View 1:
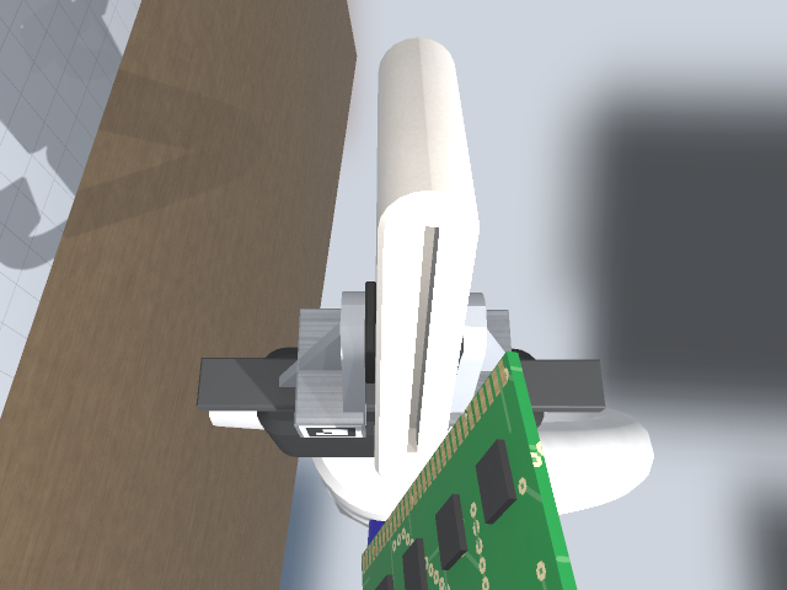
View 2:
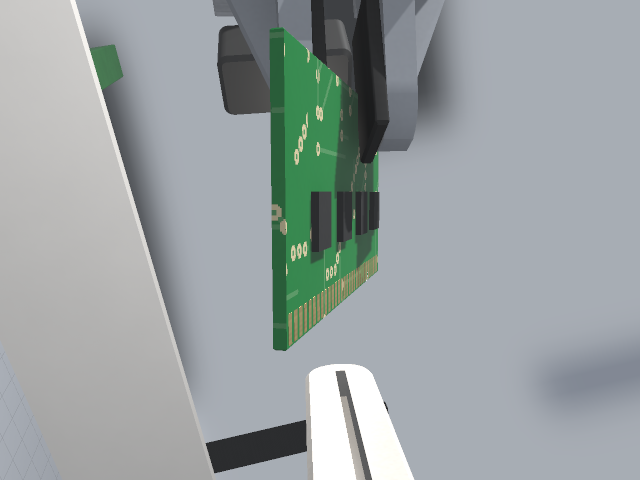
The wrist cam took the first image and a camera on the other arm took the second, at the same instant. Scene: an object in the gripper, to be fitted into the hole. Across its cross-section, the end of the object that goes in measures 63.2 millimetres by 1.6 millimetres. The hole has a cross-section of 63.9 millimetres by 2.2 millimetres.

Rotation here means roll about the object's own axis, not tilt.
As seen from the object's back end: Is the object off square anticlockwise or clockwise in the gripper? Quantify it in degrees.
clockwise, 20°

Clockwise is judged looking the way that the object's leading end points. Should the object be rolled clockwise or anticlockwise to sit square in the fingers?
anticlockwise
